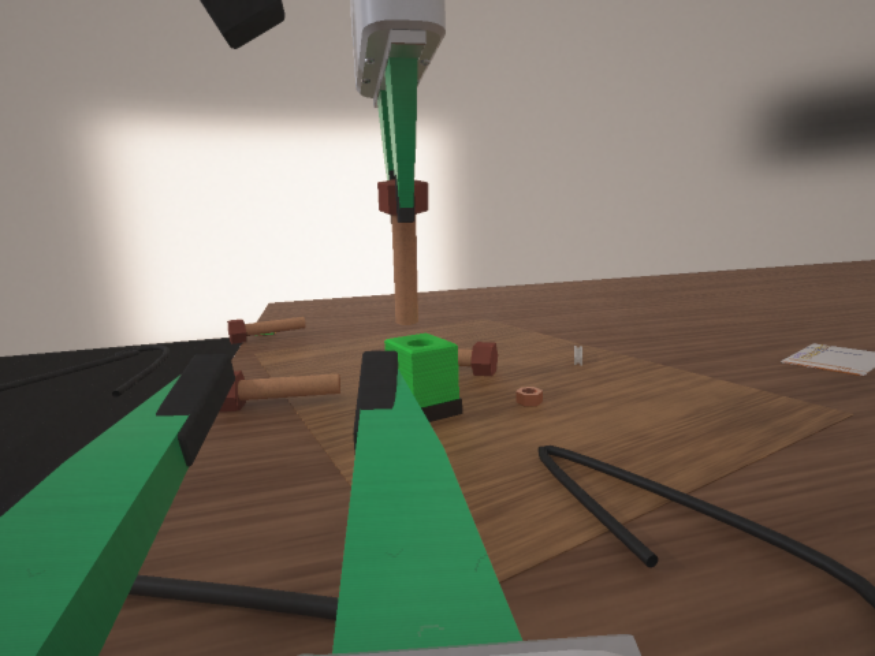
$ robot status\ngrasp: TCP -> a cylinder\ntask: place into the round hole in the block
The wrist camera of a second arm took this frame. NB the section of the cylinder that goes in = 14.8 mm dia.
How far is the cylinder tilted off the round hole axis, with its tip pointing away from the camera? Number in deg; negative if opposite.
11
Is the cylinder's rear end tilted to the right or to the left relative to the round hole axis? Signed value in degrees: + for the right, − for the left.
1
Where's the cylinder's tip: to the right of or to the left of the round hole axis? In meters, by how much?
0.0081 m left
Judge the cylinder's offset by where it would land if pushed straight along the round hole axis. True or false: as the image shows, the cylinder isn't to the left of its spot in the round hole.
False
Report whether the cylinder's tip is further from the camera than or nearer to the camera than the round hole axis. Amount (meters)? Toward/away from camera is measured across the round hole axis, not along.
Can't tell exactly from this view: somewhere between 0.0150 m nearer and 0.0010 m further. I'd look again from closer, or from another side.
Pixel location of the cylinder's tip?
[407, 320]
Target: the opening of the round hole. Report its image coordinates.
[420, 342]
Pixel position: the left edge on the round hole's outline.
[406, 343]
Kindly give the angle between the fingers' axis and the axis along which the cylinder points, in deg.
12
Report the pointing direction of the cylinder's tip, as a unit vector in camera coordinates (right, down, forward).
[0.00, 0.92, 0.40]
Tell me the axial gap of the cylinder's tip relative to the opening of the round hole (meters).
0.0155
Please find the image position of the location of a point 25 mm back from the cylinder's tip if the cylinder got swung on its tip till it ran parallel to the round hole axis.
[405, 282]
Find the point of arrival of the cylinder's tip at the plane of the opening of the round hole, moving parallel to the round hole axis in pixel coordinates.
[408, 344]
